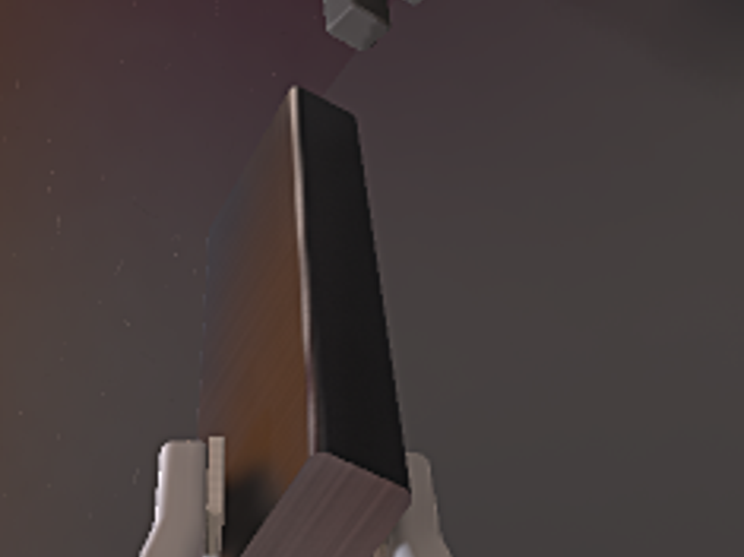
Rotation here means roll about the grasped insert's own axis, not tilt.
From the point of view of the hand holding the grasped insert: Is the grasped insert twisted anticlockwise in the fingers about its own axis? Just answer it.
no
